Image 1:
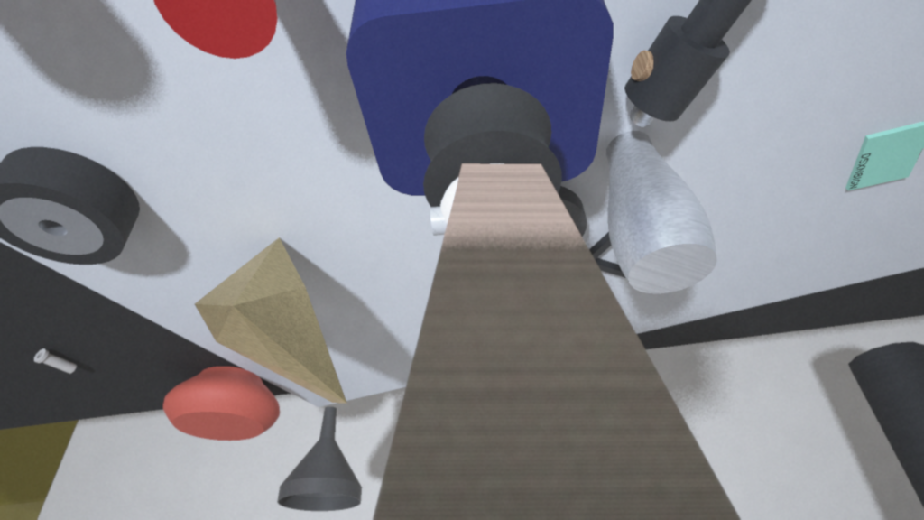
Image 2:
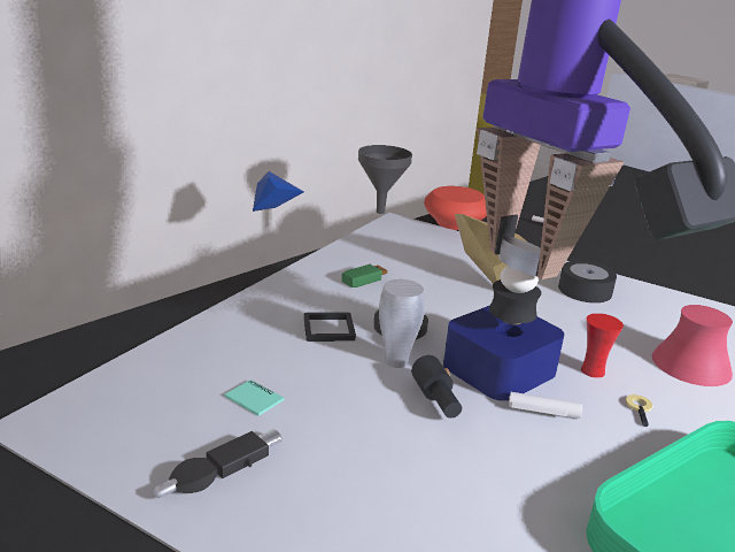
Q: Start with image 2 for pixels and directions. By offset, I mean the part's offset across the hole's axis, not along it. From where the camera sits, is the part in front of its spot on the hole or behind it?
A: in front
